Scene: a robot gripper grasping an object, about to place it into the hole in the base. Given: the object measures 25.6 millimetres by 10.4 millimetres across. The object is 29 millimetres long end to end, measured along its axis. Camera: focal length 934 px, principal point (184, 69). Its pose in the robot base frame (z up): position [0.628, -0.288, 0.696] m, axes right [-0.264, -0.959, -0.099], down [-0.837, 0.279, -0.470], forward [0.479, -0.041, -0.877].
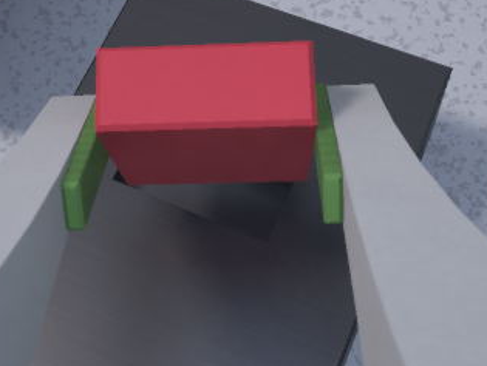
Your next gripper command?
Tilt the object's top 8 deg away from the camera, pivoting on its lower end. Turn it 25 deg clockwise, as seen from its top. Shift the object 2.9 mm left. Then guide it straight in.
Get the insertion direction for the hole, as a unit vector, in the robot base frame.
[0.00, 0.00, -1.00]
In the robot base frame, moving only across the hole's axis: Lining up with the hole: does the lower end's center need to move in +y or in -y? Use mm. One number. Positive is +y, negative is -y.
2.9
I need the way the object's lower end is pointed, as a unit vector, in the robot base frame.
[0.14, -0.02, -0.99]
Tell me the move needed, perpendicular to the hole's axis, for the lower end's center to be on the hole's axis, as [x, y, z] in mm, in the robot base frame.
[0.4, 2.9, 0.0]
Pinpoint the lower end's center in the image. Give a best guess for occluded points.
(216, 149)
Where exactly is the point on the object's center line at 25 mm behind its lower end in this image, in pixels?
(206, 95)
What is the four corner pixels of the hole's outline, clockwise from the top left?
(143, 120), (295, 178), (267, 243), (112, 179)
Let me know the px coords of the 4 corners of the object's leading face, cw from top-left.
(133, 121), (299, 116), (302, 177), (133, 181)
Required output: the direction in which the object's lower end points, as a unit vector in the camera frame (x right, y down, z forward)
[0.08, 0.34, 0.94]
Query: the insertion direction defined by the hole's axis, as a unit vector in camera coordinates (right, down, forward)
[0.10, 0.47, 0.88]
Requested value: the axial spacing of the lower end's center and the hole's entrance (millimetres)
10.8 mm
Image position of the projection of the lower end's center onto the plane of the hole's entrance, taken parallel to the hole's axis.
(221, 176)
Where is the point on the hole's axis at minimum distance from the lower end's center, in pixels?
(196, 152)
